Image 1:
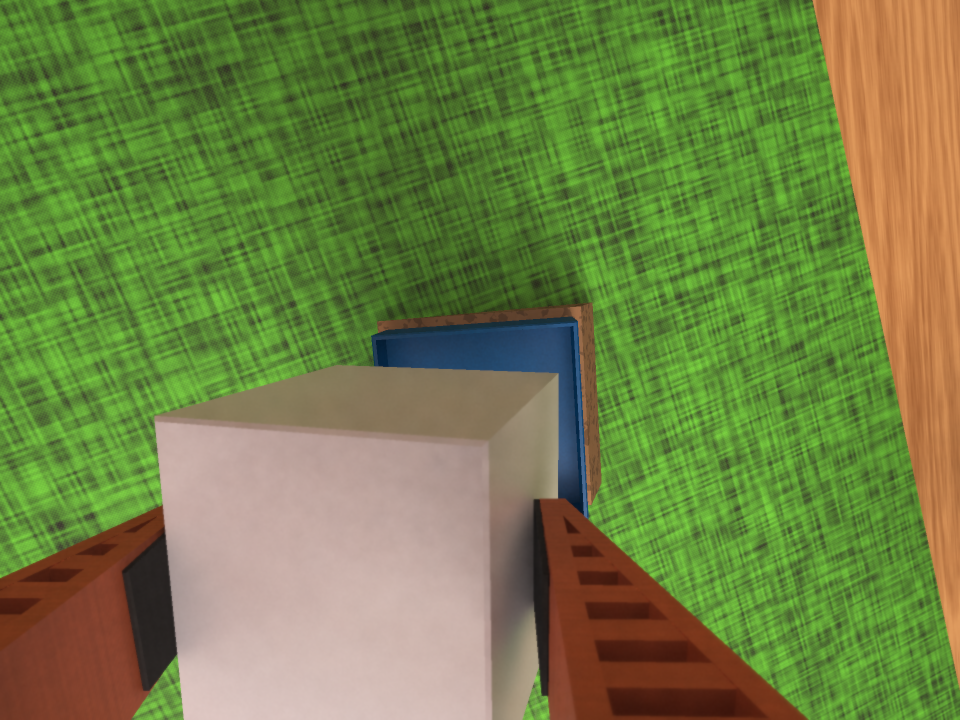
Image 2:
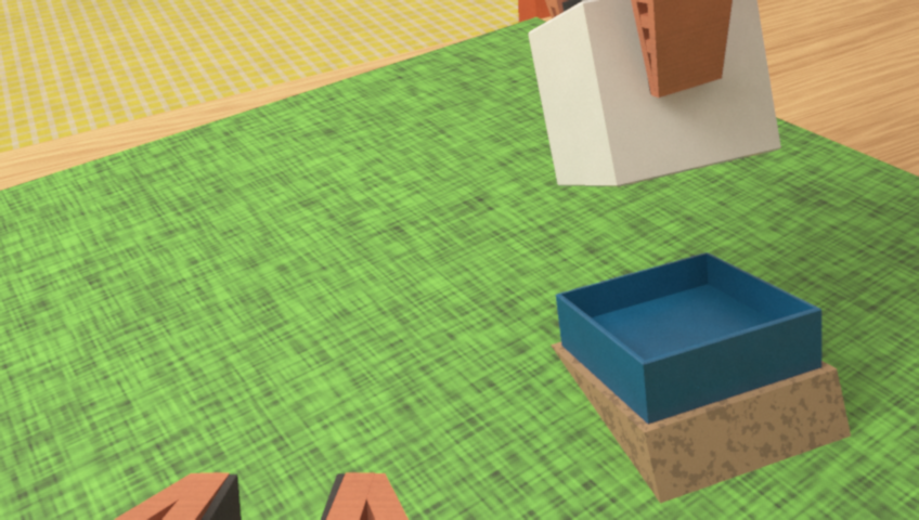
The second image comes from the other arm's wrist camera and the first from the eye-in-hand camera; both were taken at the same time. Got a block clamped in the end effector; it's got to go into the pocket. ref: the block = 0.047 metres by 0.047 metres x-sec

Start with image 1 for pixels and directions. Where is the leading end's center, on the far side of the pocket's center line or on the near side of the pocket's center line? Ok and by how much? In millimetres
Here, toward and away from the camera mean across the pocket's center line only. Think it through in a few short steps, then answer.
Image 1: leading end at (444, 481), pocket at (480, 429)
Image 2: leading end at (661, 169), pocket at (679, 300)
Let g be the gap along the axis, d the offset away from image 1's camera, and s the offset to the right in image 1
s ≈ -4.3 mm
In image 1 it looks 12.1 mm out along the axis: 0.27 g + 0.96 d + 0.05 s = 12.1
In image 2 it looks 37.6 mm out along the axis: 0.91 g - 0.06 d - 0.41 s = 37.6
Solving: g = 39.5 mm, d = 1.7 mm
Final answer: Far side, 1.7 mm
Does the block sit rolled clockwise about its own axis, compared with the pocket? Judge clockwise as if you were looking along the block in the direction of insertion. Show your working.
Across its leading end, its midline runs from (345, 471) to (555, 492)
Matched to the pocket, that would run from (346, 478) to (555, 485)
So it's rolled about 4° clockwise
Final answer: Yes
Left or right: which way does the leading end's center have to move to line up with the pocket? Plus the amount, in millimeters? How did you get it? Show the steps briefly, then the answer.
Leading end at (444, 481), pocket at (480, 429)
Gap along the axis ≈ 39.5 mm
Pushed straight in, it lands at (463, 431)
Its miss has a component of 15.8 px left
Scale that way ≈ 3.66 px/mm
Offset = 15.8 / 3.66 = 4.3 mm
Final answer: Right, 4.3 mm
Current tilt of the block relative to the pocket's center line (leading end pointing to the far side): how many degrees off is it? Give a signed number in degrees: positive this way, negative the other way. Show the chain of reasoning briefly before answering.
Leading end at (444, 481)
30 mm back along its center line: (375, 547)
If it were straight, that would be at (418, 549)
The difference has a component of 13.9 px to the far side
At about 6.03 px/mm, that's 13.9 / 6.03 = 2.3 mm
Its rear end leans asin(2.3 / 30) = 4° that way, so its leading end points to the near side
Final answer: -4
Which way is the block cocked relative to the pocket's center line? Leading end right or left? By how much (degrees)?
Right, 12°
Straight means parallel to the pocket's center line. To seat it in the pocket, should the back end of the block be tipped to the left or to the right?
right
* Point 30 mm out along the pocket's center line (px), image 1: (471, 465)
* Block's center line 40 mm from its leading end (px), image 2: (636, 28)
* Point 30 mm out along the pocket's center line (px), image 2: (672, 204)
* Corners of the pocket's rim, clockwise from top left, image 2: (560, 294), (706, 253), (814, 308), (644, 360)
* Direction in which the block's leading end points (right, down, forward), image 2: [0.21, 0.97, 0.13]
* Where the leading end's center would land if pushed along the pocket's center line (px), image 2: (670, 295)
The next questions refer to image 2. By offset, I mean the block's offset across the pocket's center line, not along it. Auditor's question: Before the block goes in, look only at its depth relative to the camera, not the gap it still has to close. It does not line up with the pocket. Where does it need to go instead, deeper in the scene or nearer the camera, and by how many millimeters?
Nearer the camera, 4.0 mm
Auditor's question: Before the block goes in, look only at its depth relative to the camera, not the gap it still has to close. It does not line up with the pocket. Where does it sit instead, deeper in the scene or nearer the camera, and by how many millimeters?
Deeper in the scene, 4.0 mm
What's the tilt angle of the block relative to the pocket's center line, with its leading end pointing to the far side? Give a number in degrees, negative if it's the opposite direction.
-12
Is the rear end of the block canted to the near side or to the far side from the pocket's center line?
Far side
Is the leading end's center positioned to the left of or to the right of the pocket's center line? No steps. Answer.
Left
